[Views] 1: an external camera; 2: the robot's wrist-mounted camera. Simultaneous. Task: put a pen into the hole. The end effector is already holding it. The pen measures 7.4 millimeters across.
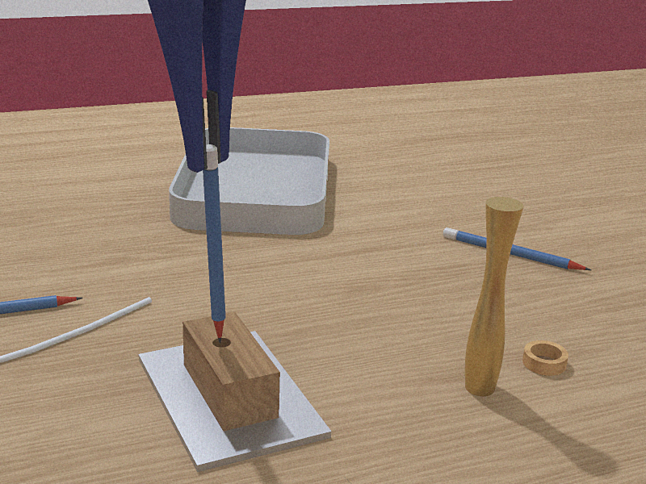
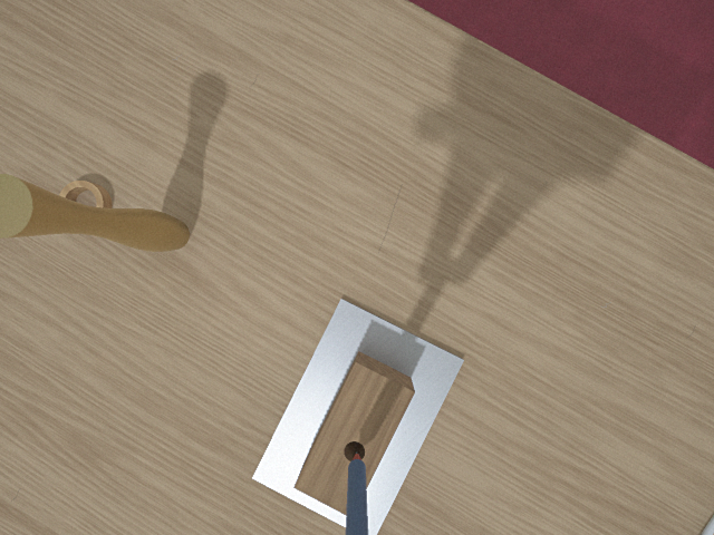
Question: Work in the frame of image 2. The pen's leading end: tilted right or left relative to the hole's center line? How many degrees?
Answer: 3.1° left
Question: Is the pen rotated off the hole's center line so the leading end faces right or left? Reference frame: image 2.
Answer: left
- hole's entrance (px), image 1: [221, 342]
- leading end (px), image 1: [220, 343]
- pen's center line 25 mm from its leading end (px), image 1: [217, 302]
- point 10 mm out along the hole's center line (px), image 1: [221, 326]
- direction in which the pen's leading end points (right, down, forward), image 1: [-0.01, 0.89, 0.46]
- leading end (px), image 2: [356, 452]
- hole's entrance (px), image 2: [354, 451]
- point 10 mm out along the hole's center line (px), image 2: [353, 461]
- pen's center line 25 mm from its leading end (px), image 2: [356, 478]
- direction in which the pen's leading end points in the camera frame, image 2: [0.00, 0.00, 1.00]
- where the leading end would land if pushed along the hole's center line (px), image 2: [357, 452]
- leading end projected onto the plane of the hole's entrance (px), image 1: [220, 343]
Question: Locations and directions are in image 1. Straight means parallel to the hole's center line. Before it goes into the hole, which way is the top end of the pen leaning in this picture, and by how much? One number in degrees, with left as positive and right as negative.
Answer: 2.3°
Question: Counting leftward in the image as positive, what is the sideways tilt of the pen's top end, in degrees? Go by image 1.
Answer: 2.3°
